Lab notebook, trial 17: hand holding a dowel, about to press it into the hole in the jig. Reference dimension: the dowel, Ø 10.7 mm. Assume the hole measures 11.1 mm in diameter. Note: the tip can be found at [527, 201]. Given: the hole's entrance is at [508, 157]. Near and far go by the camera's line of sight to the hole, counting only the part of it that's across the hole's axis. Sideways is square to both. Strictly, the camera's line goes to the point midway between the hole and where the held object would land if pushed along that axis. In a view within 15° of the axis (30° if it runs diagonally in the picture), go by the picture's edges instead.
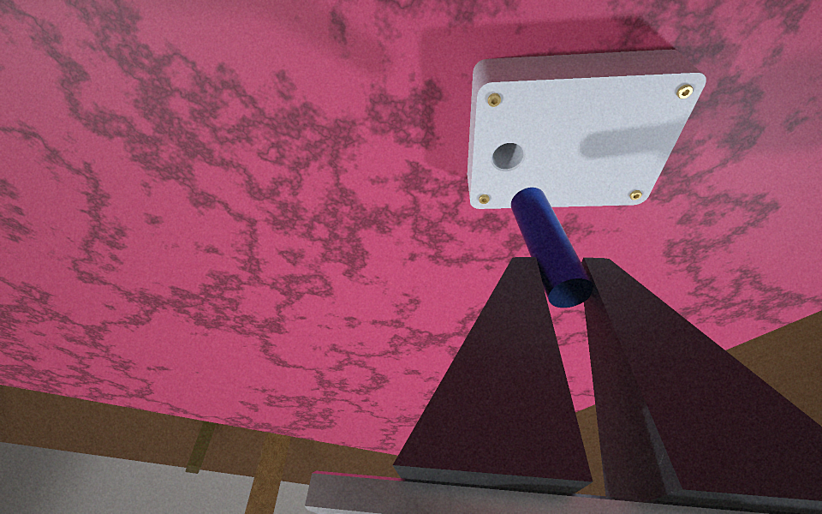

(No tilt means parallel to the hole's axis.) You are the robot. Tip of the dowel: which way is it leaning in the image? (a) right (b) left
b
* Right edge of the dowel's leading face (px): [545, 196]
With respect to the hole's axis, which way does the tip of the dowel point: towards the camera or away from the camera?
Away
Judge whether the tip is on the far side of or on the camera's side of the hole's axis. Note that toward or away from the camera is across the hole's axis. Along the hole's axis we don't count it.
Camera's side
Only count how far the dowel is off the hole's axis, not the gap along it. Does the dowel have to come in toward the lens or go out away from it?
out
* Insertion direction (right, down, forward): [0.03, -0.75, 0.67]
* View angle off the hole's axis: 35.4°
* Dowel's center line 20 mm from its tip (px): [547, 244]
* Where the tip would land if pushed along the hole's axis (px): [514, 151]
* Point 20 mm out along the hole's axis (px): [516, 192]
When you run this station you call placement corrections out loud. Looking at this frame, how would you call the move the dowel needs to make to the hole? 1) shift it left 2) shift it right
1
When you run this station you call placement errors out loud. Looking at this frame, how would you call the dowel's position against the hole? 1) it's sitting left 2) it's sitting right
2
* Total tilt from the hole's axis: 6.9°
